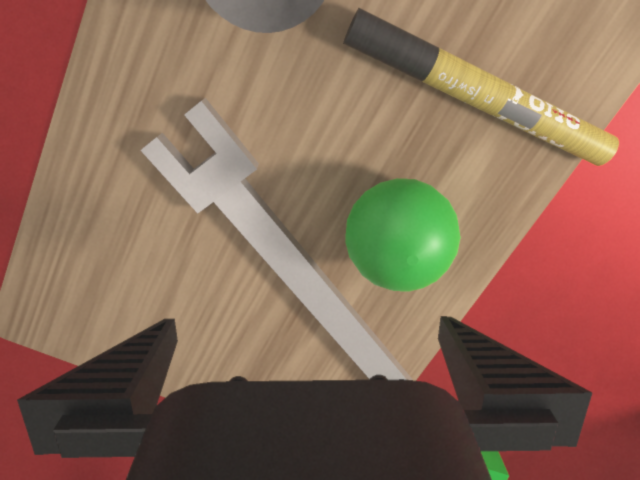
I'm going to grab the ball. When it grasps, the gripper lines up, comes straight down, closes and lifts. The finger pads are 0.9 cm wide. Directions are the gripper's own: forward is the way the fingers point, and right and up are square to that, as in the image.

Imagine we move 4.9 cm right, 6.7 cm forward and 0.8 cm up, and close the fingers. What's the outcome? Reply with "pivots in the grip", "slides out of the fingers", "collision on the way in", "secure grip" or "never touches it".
secure grip
